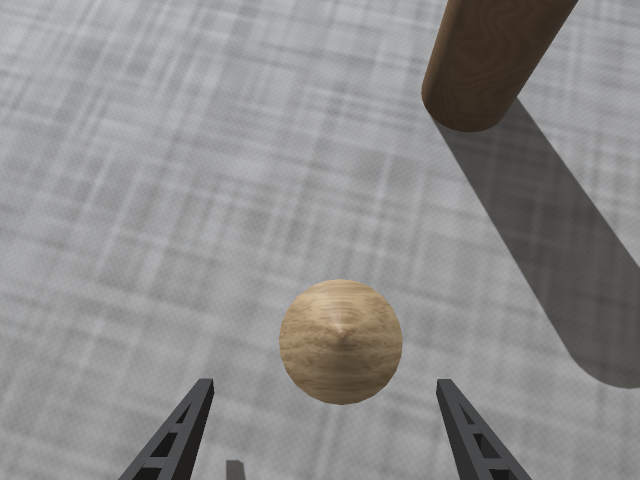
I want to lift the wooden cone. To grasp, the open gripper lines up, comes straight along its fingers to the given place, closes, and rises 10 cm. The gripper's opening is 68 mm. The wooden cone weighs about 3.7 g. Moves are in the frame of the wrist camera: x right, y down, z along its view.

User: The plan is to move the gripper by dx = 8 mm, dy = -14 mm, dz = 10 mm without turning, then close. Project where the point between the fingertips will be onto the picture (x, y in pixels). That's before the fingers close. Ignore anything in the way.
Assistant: (350, 332)

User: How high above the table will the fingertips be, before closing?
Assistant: 11 mm

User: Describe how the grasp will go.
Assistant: It slips out of the fingers as they lift.
